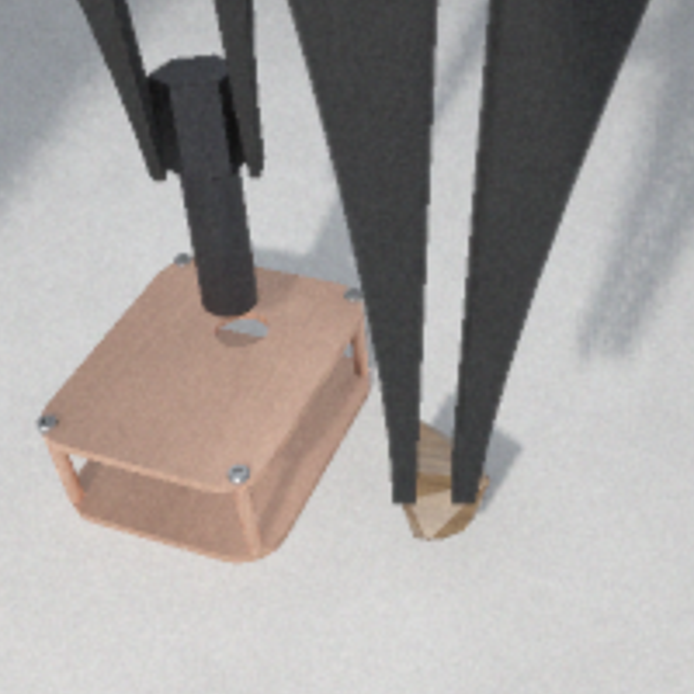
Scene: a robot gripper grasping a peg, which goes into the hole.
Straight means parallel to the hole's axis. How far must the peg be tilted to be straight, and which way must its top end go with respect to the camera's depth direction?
7 degrees, top end toward the camera
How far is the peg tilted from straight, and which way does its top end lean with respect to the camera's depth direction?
7 degrees, top end away from the camera
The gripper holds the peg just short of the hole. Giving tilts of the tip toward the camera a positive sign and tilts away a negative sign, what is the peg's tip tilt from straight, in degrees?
+7°
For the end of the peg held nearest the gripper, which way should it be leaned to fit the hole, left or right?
left
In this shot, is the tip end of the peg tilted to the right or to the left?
It's tilted to the left.
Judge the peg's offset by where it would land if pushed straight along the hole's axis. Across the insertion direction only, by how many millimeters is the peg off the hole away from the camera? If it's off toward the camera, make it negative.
-5.8 mm
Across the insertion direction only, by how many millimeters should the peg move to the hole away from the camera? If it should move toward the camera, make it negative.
+5.8 mm
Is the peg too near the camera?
Yes
